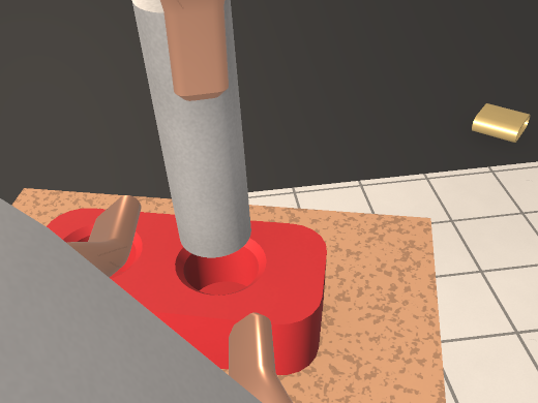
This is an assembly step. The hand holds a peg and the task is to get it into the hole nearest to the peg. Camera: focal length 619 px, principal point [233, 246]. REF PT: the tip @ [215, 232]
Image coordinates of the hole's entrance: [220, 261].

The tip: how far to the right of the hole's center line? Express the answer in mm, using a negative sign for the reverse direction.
-0.7

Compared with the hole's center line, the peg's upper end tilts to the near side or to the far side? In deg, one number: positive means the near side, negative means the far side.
+1

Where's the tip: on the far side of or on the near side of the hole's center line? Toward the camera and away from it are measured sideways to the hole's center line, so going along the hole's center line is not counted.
Far side

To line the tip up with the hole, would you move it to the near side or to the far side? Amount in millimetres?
9.6 mm to the near side

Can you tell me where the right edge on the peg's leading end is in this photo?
[251, 228]

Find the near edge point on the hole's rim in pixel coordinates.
[223, 289]

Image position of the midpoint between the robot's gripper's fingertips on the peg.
[195, 70]

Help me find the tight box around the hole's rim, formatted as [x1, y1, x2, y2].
[183, 236, 258, 289]

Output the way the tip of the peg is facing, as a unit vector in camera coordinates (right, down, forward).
[0.09, 0.72, 0.69]

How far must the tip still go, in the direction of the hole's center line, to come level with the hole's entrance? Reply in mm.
1.9 mm

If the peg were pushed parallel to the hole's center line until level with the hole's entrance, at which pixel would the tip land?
[215, 237]

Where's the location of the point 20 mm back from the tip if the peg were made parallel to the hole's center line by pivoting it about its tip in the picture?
[209, 171]
